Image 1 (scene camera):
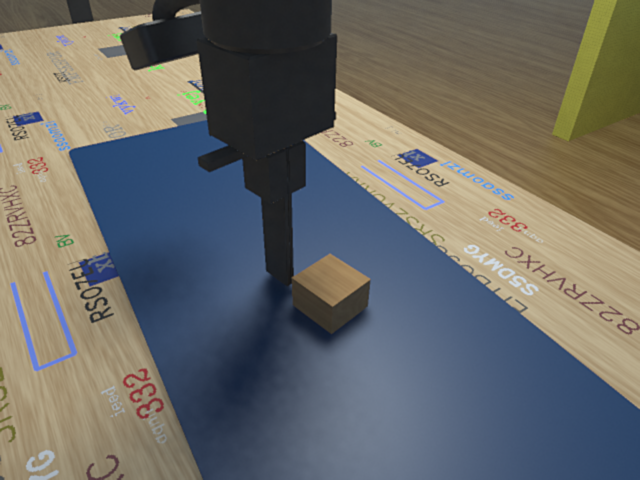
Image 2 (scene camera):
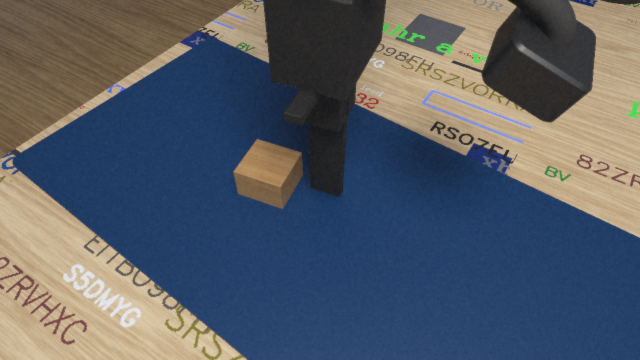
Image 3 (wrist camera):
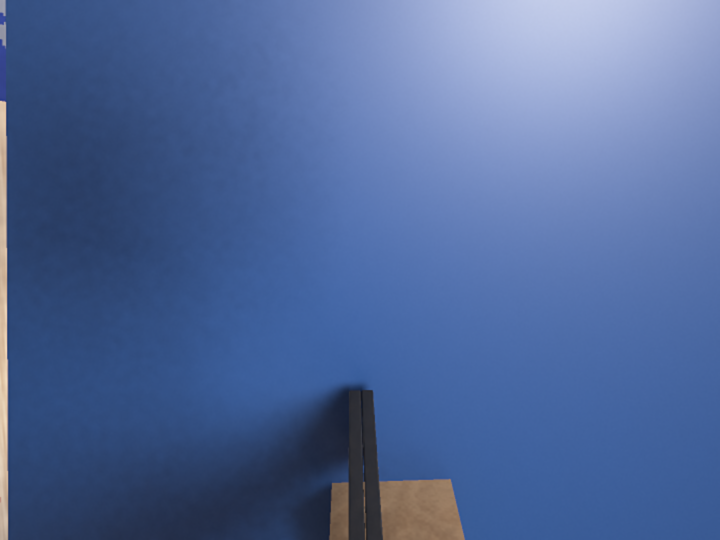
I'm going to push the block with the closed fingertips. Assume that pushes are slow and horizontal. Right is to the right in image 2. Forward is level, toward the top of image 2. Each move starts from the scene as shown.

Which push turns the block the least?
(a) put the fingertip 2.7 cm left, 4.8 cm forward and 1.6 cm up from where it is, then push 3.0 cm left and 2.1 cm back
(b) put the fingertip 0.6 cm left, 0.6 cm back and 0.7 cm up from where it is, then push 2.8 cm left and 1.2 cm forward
(b)

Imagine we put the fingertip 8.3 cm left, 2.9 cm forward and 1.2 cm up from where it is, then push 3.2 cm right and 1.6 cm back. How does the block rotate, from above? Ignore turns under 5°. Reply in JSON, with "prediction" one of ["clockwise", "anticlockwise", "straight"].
{"prediction": "straight"}

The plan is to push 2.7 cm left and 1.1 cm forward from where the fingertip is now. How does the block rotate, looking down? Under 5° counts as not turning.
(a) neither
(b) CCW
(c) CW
b

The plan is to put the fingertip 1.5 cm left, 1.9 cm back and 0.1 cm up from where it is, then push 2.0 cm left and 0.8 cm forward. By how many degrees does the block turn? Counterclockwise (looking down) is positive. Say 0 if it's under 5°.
-24

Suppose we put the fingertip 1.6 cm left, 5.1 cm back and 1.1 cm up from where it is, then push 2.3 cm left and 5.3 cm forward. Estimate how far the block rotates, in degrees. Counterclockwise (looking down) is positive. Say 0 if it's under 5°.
0

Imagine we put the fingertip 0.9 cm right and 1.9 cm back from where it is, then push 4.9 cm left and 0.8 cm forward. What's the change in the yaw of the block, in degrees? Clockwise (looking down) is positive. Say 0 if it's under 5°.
37

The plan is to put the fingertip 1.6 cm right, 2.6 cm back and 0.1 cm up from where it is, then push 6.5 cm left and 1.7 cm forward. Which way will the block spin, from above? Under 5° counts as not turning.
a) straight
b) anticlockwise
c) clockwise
c

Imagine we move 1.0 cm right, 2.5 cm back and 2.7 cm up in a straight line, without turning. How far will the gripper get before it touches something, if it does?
All the way

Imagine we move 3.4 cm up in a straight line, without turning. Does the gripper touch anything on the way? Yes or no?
No

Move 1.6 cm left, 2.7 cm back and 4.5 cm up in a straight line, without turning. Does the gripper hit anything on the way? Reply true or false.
false

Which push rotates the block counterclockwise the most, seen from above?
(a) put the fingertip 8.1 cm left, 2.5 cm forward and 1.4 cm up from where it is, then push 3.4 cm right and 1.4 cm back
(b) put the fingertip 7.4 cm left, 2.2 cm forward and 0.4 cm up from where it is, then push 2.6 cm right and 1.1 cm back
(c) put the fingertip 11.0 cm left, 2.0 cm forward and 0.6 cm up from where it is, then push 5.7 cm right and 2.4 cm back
(c)
